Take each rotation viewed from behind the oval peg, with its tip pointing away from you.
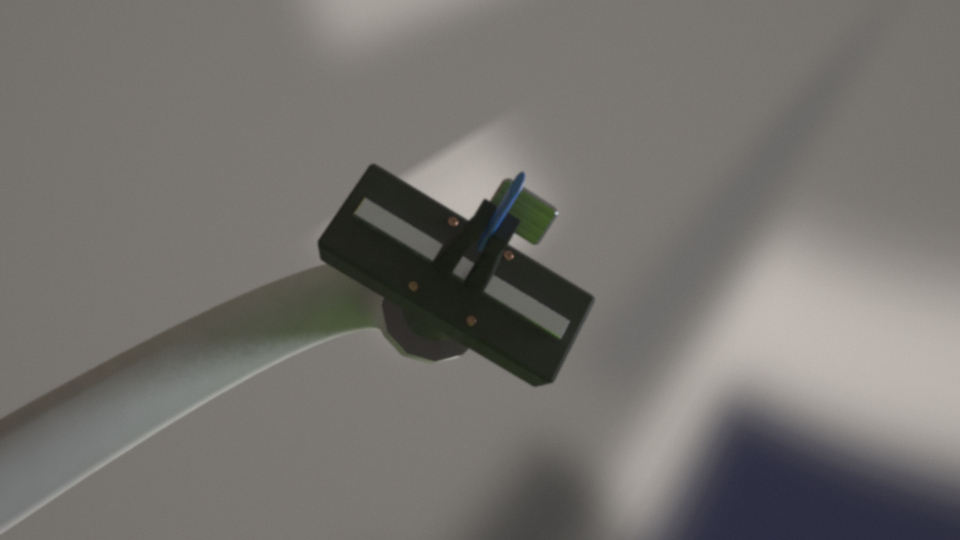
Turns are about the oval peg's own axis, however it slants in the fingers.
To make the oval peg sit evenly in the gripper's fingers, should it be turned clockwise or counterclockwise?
Counterclockwise
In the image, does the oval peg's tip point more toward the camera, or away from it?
Toward
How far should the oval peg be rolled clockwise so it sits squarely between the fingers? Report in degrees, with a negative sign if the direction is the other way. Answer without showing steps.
-6
